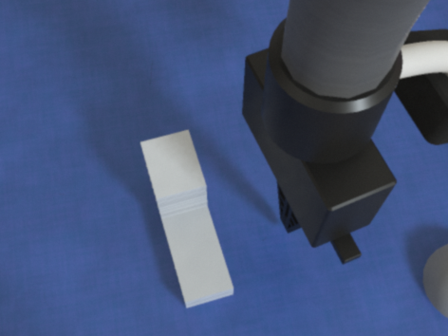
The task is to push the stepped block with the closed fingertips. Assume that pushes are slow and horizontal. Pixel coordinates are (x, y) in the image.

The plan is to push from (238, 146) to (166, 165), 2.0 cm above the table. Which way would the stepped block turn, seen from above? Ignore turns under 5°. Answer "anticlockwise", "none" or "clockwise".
anticlockwise

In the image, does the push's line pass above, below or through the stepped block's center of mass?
Above it

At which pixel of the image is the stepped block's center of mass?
(182, 204)

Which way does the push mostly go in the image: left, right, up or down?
left
